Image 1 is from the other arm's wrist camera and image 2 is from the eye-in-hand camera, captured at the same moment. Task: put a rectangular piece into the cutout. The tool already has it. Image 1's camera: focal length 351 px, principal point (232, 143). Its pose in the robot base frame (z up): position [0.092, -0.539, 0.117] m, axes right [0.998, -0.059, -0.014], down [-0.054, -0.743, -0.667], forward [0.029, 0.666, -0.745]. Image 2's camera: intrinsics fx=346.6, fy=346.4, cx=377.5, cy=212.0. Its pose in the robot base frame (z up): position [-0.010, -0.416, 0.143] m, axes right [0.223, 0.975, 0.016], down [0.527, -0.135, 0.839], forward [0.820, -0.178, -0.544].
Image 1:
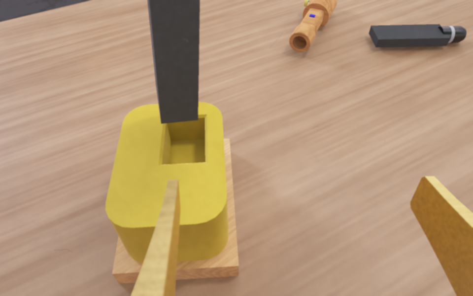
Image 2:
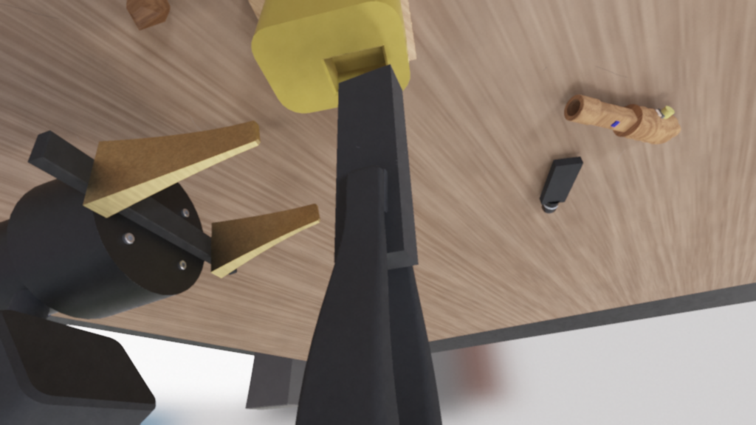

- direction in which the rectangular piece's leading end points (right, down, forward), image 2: [-0.03, -0.89, 0.46]
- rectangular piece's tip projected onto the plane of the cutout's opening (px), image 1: (180, 127)
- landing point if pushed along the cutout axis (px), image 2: (370, 65)
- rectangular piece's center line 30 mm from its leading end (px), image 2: (373, 147)

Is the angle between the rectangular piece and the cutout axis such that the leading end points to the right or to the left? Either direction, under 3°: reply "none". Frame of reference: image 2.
none
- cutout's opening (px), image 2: (357, 72)
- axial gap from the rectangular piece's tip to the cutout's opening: 14 mm

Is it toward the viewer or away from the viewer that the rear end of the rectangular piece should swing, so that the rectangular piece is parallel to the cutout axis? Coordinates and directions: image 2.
toward

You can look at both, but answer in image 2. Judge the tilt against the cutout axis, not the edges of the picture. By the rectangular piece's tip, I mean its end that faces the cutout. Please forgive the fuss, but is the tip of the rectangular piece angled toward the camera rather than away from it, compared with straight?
Yes
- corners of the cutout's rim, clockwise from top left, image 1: (165, 117), (204, 115), (205, 160), (161, 163)
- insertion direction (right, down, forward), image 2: [-0.02, -0.84, 0.54]

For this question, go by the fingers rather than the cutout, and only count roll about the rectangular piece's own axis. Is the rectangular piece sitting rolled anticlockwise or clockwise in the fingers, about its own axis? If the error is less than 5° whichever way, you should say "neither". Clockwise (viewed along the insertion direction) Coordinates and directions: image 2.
neither

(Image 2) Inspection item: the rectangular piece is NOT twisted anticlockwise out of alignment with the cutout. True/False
False

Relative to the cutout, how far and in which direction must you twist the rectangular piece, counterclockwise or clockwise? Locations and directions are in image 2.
Twist it 10° clockwise.
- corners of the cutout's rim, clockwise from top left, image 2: (323, 60), (381, 47), (390, 82), (336, 93)
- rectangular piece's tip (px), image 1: (176, 102)
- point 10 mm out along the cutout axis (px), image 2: (357, 87)
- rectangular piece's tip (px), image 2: (370, 86)
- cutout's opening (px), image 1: (184, 138)

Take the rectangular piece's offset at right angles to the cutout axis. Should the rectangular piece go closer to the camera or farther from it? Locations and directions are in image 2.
Farther

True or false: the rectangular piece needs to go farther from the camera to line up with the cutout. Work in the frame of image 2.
True
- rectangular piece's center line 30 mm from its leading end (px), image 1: (172, 32)
